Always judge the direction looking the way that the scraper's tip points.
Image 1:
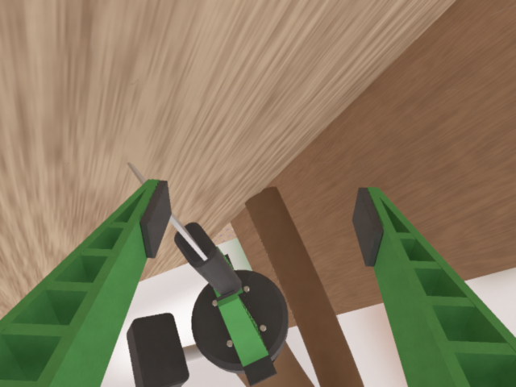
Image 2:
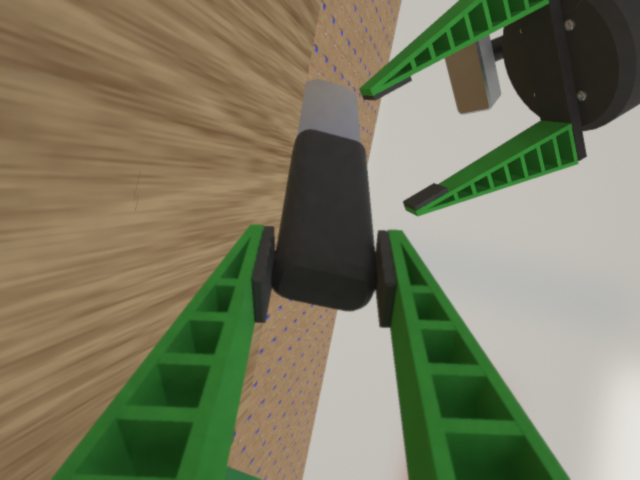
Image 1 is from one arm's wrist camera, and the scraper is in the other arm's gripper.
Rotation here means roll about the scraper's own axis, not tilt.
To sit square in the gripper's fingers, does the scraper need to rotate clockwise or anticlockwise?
anticlockwise
